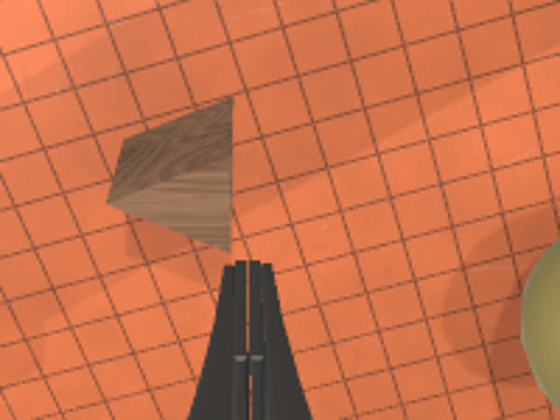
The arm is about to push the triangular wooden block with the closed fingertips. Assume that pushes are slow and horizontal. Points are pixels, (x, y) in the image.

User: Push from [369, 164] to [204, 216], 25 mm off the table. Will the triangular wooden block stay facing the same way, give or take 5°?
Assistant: No
